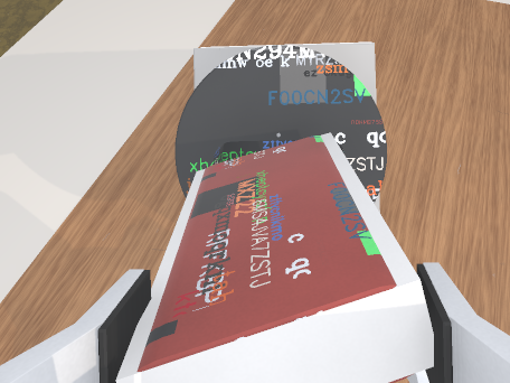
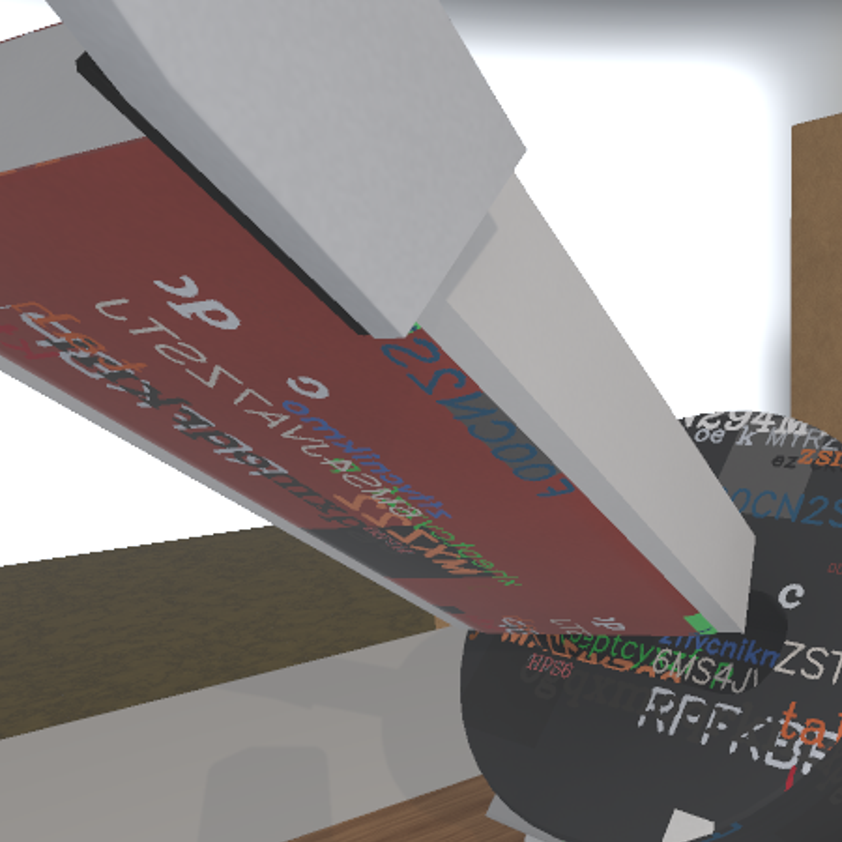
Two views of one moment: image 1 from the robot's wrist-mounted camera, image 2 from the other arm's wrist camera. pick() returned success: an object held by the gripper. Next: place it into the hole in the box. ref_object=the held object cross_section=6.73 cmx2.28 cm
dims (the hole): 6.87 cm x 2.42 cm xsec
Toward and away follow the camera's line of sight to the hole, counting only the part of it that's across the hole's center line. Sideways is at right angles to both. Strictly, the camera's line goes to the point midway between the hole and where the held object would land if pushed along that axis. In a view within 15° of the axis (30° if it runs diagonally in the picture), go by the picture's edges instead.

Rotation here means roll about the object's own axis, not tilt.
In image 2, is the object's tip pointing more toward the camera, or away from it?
away
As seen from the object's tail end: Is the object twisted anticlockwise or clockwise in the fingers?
anticlockwise
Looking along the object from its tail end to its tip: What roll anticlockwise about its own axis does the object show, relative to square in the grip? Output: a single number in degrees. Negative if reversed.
13
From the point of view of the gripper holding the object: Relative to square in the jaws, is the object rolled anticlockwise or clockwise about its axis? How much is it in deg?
13° anticlockwise
